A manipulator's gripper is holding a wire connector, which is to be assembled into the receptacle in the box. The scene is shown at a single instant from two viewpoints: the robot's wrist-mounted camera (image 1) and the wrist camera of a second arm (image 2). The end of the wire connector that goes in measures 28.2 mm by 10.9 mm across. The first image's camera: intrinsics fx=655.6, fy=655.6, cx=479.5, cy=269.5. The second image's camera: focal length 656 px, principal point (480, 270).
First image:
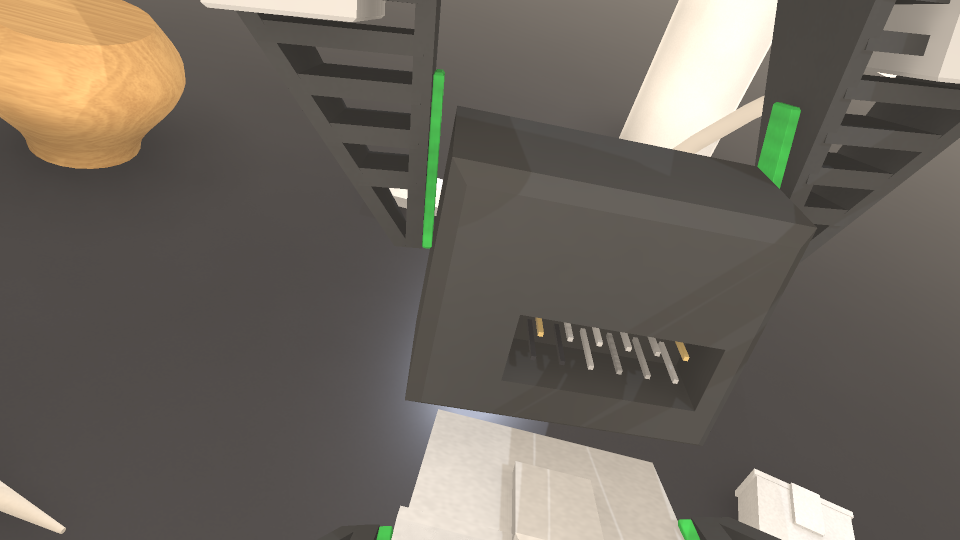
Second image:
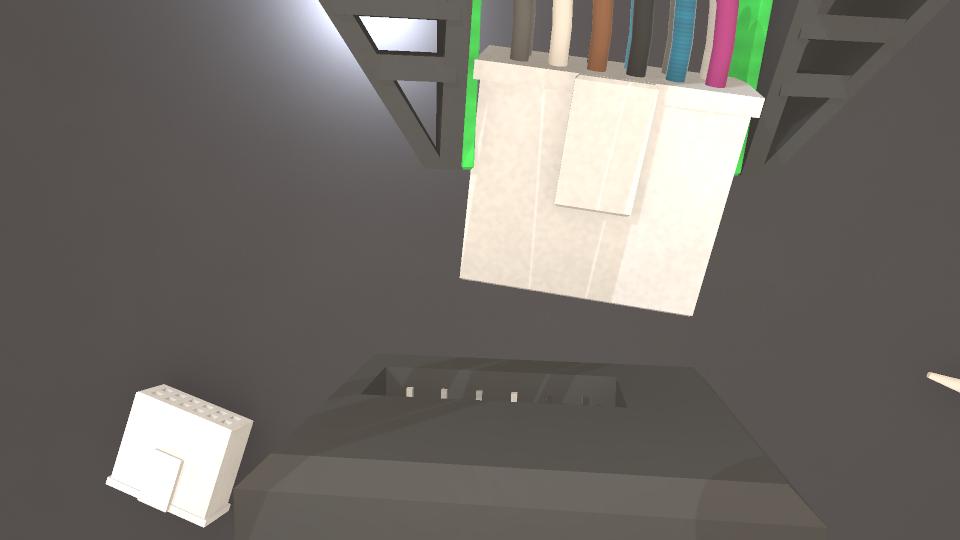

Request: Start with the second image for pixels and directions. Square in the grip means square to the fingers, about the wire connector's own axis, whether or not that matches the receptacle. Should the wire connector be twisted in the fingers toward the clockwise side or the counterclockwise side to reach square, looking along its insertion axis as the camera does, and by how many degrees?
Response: the counterclockwise side, 15 degrees
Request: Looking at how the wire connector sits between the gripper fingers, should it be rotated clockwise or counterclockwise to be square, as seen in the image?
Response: Counterclockwise
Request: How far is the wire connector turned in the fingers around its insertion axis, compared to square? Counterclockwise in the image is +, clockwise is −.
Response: -15°
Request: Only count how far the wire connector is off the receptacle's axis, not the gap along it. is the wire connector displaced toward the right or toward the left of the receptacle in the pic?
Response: toward the right
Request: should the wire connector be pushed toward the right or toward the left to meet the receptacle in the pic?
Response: toward the left
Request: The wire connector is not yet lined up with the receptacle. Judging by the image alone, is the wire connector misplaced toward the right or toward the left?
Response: Toward the right
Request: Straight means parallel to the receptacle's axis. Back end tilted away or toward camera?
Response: toward
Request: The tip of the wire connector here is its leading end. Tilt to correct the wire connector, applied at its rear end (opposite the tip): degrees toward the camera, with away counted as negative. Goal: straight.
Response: -19°
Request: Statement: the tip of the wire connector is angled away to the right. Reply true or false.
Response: false
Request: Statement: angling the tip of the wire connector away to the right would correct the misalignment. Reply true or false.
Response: true
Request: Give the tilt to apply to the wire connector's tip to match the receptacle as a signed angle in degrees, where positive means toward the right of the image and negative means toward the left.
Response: +7°
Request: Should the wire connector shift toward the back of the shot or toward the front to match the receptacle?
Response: Toward the front
